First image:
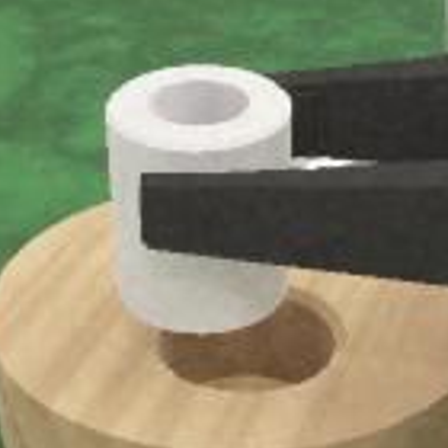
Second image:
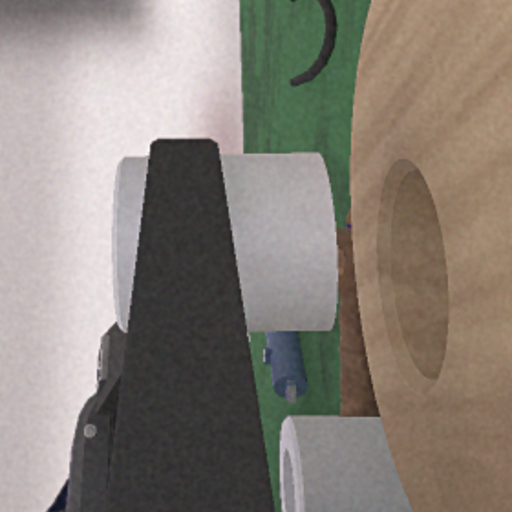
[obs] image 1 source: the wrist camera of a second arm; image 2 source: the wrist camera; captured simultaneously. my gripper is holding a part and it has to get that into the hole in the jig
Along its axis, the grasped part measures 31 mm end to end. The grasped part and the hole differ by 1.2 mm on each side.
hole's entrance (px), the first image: [246, 332]
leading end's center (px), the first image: [203, 282]
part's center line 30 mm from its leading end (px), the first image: [198, 109]
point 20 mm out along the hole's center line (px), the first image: [246, 224]
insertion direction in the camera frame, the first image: [0.01, 0.87, 0.50]
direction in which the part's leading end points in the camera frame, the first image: [0.01, 0.84, 0.54]
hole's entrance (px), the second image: [407, 270]
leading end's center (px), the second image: [321, 239]
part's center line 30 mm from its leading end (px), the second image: [128, 242]
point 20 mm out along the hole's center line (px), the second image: [270, 269]
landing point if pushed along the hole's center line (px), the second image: [394, 240]
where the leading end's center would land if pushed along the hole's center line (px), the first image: [204, 342]

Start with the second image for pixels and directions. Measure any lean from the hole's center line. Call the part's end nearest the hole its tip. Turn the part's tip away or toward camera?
away

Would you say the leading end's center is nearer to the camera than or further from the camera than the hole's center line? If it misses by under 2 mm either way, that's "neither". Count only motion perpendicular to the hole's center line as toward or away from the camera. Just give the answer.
further

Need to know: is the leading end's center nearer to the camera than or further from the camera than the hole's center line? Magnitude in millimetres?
further, 5.8 mm

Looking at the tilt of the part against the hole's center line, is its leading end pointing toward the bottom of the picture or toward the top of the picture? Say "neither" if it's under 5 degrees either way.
neither

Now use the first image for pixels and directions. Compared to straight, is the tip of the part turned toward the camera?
No

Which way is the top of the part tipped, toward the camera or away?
toward

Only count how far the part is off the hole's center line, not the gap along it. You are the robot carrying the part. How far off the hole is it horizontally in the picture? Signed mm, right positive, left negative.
-6.8 mm

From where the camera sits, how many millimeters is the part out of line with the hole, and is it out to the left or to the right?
6.8 mm, to the left
